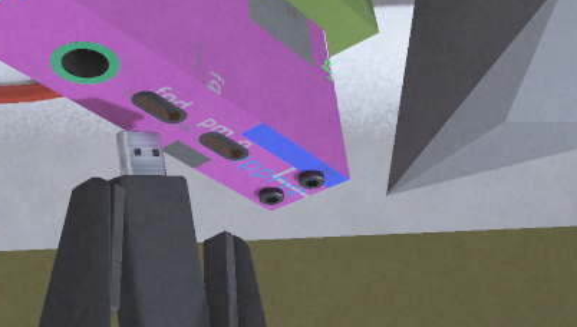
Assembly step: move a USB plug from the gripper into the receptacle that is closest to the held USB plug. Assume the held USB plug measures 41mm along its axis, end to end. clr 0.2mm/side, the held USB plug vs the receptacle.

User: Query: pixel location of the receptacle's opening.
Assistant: (159, 107)

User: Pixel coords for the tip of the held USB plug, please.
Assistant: (138, 132)

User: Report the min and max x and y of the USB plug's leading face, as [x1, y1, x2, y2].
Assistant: [115, 129, 159, 136]

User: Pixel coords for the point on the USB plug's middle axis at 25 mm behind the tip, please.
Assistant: (163, 309)

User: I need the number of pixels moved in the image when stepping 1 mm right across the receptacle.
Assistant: 6.5

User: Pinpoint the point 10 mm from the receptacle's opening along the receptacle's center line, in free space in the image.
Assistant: (158, 165)

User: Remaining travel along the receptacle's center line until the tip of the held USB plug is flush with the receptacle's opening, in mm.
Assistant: 4 mm

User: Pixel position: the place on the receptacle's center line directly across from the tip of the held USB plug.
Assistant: (158, 129)

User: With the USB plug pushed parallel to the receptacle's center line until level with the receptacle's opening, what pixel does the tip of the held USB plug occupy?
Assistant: (139, 111)

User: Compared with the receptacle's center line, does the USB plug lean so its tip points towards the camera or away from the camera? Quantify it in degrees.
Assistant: towards, 18.7 deg

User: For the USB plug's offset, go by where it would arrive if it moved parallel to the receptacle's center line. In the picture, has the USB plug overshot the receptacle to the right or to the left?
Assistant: It has overshot to the left.

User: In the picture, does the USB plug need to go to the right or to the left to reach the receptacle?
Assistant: It needs to go to the right.

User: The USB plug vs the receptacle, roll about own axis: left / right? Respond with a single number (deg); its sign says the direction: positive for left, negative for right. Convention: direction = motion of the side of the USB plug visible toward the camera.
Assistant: +4.5

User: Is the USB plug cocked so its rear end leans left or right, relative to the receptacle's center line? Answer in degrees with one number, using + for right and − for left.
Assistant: +10.2

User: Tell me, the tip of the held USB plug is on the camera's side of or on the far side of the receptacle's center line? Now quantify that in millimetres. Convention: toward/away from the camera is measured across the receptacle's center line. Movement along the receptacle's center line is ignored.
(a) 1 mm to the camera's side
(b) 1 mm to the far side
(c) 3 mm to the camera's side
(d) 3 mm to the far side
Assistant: b

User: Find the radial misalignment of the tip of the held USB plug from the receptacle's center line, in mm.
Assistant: 3 mm
